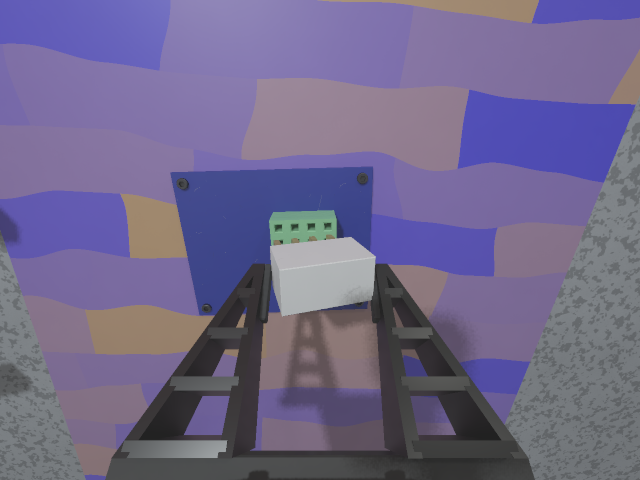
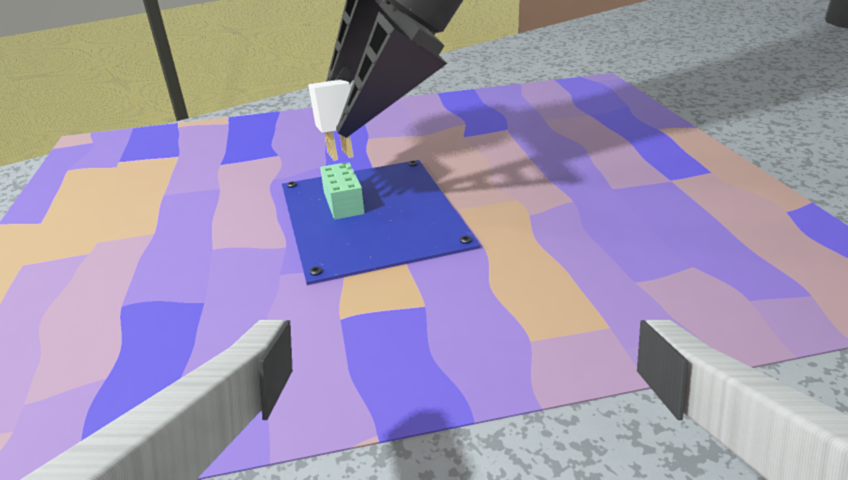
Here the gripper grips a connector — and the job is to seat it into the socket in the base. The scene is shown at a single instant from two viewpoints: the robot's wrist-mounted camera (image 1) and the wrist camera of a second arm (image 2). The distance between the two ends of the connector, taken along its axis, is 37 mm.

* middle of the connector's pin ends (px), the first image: [303, 248]
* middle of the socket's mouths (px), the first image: [303, 235]
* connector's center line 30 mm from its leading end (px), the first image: [323, 277]
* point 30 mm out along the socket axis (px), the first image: [301, 261]
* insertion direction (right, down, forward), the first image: [-0.03, -0.35, 0.94]
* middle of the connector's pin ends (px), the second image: [340, 155]
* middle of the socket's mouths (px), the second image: [340, 176]
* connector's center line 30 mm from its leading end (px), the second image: [330, 97]
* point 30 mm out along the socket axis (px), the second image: [333, 124]
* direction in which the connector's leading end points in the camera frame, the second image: [0.13, 0.94, 0.32]
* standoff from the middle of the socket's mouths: 12.5 mm
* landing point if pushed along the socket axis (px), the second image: [342, 176]
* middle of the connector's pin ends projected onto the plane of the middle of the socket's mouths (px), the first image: [303, 238]
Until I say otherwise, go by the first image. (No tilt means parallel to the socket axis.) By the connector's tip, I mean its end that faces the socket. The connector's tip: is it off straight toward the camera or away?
Away, by 2°.
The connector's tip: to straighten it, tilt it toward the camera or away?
Toward, by 2°.
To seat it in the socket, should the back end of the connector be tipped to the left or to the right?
left
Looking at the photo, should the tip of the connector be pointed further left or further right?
It should be pointed further right.
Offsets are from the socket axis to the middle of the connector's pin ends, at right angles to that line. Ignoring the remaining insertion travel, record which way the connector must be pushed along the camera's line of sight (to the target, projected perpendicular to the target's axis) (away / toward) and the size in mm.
Toward, 1.5 mm
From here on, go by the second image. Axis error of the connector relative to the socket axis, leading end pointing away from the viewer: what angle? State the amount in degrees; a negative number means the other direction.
-15
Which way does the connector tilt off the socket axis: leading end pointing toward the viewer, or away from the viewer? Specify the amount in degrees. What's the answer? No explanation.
toward, 15 degrees
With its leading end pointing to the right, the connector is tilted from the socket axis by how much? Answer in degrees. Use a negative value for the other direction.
3
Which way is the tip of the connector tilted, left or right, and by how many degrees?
Right, 3 degrees
